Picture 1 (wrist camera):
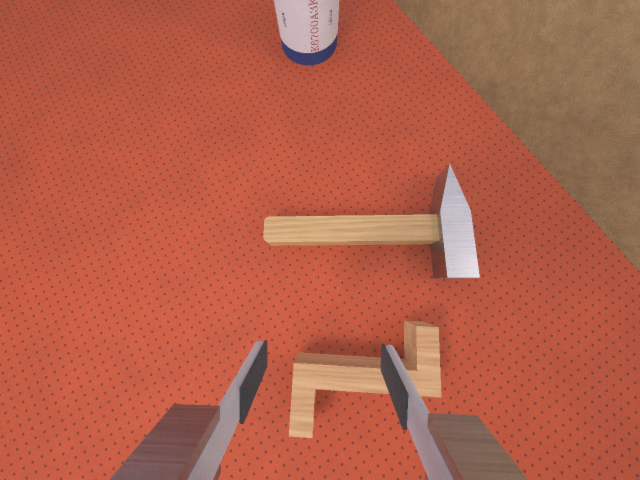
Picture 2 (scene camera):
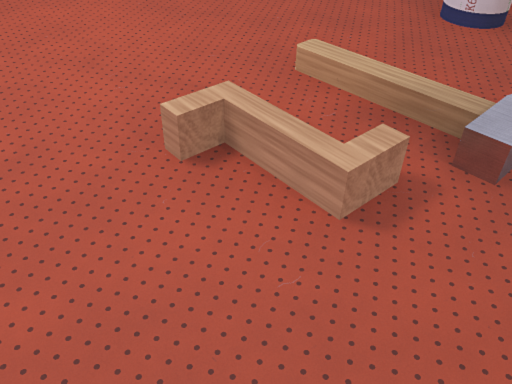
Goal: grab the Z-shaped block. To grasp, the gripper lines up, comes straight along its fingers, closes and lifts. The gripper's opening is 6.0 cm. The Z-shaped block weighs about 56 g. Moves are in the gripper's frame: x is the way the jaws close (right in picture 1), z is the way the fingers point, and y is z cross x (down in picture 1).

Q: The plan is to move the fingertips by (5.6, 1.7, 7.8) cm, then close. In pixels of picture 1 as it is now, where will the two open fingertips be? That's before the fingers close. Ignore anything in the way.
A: (354, 325) and (425, 327)

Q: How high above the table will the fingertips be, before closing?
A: 1.4 cm

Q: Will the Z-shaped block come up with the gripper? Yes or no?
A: No

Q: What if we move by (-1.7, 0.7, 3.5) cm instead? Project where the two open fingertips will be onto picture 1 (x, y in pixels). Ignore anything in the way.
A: (255, 334) and (343, 337)

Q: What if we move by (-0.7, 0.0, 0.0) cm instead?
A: (254, 352) and (367, 356)
